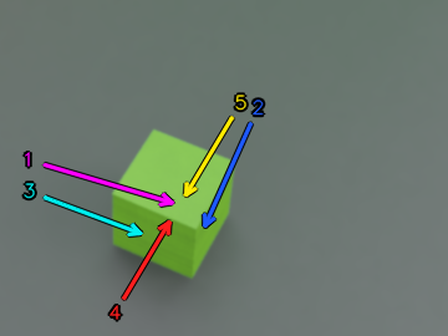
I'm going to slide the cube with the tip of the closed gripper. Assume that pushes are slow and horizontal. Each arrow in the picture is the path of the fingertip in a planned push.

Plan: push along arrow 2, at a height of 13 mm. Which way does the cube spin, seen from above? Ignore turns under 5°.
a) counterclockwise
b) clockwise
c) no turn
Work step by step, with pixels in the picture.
The push goes from (250, 123) to (205, 225).
In the picture, it goes mostly down.
The center of mass is at (172, 203). Projected to the push's height, it's at (172, 210).
The push's line passes right of the center of mass.
Pushing down, right of the center of mass, turns it clockwise.
Answer: b
